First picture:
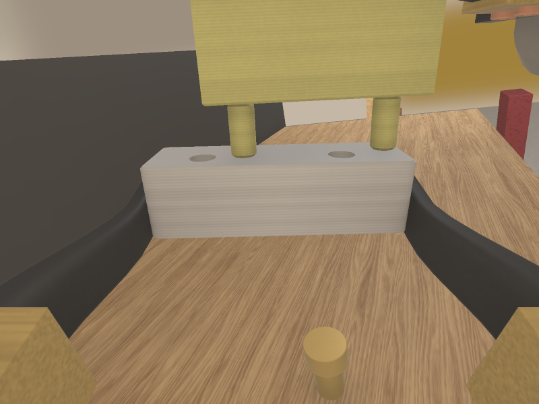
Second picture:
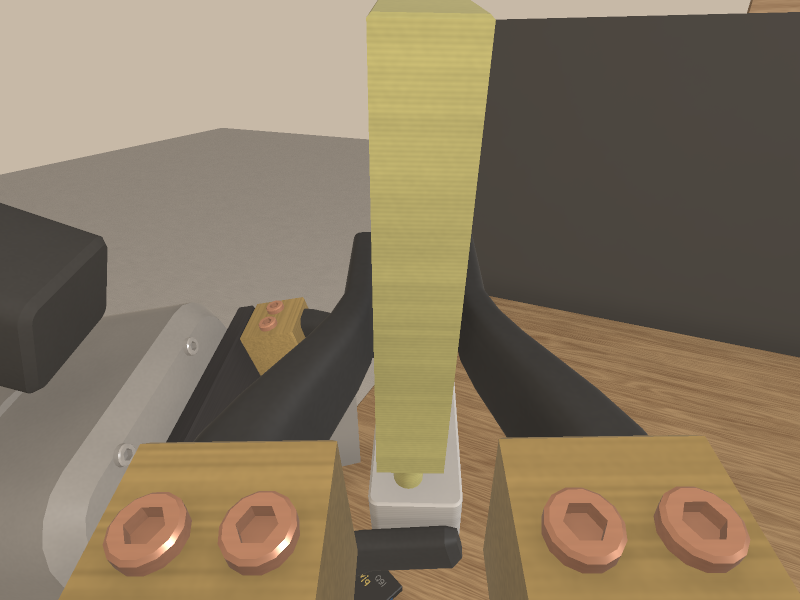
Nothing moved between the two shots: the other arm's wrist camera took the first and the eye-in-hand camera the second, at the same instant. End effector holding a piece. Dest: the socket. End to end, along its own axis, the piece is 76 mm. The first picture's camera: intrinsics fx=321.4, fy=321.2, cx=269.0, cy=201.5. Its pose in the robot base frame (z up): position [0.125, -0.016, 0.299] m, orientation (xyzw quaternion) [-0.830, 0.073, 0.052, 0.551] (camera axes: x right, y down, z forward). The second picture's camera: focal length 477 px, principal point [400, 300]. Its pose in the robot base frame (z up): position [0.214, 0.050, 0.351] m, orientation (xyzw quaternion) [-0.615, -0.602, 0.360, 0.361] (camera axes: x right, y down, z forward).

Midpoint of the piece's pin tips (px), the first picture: [313, 152]
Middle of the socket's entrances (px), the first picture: [271, 156]
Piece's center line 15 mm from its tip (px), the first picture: [314, 77]
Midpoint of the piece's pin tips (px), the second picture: [407, 415]
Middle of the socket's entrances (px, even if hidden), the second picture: [407, 385]
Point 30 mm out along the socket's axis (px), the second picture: [404, 277]
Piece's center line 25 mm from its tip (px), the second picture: [411, 323]
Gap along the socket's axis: 0.05 cm
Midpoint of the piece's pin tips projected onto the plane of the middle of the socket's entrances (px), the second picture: [407, 416]
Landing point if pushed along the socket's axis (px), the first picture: [313, 154]

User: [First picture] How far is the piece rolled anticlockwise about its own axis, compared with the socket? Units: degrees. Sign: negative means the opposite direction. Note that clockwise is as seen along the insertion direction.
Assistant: 2

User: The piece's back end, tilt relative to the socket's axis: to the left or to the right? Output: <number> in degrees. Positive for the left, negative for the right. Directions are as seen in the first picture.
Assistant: 1

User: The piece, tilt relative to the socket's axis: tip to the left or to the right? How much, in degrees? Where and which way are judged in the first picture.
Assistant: 1° right

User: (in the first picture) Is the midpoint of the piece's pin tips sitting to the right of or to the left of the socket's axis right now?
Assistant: Right

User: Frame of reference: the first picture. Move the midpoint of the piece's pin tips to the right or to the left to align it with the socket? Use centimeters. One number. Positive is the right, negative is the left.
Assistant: -0.90

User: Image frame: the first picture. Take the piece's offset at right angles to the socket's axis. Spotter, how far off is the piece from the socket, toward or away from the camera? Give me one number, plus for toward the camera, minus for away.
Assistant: -1.1 mm

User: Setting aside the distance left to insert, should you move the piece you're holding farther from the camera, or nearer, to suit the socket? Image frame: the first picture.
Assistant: Nearer

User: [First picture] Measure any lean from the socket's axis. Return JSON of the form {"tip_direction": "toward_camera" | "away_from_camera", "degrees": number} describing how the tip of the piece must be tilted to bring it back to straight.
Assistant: {"tip_direction": "away_from_camera", "degrees": 2}

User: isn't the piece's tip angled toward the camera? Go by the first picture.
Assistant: yes

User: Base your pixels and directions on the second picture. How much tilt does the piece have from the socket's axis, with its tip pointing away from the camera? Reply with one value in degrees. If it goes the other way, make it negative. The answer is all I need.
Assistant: -1

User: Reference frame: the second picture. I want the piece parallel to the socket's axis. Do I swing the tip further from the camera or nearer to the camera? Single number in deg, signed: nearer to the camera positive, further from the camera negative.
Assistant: -1

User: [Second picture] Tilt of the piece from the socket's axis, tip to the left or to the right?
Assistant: Left

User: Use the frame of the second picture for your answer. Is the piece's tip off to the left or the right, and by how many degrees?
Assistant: The left, 2°
